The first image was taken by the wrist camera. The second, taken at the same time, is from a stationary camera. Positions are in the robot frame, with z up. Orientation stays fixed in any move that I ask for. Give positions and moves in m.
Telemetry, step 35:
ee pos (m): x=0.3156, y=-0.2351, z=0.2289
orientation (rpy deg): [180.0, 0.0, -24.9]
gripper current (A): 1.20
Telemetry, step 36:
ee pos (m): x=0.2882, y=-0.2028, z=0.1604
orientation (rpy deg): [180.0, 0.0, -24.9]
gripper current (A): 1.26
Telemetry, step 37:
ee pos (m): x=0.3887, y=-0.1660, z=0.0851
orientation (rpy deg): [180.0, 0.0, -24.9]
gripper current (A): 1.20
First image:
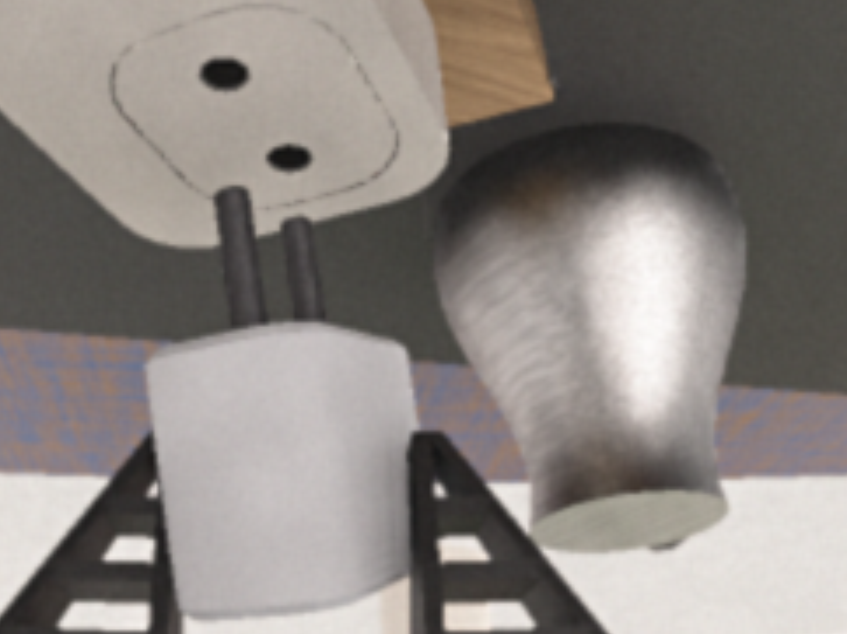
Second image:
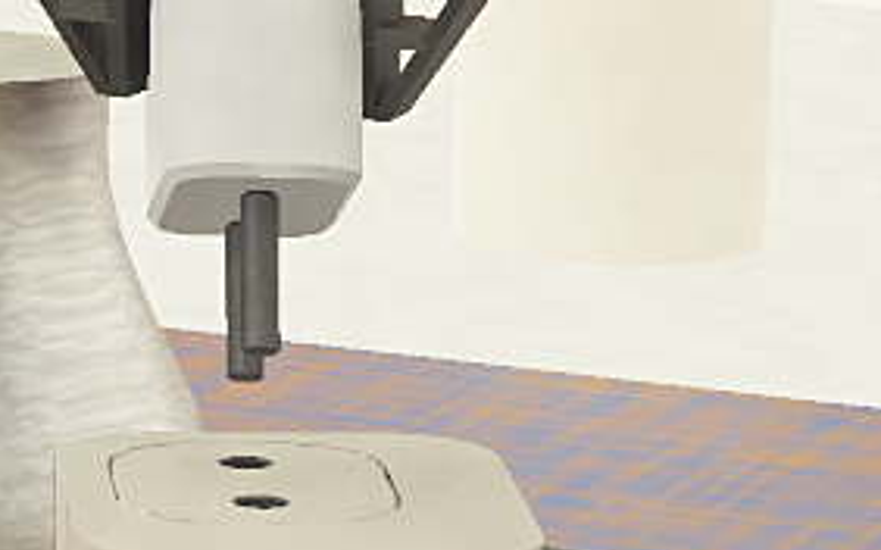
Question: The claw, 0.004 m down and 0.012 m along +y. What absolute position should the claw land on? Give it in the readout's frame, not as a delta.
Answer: x=0.3887, y=-0.1540, z=0.0811
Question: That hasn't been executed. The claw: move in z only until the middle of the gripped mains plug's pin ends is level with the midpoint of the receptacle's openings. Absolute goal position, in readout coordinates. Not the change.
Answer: x=0.3887, y=-0.1660, z=0.0724
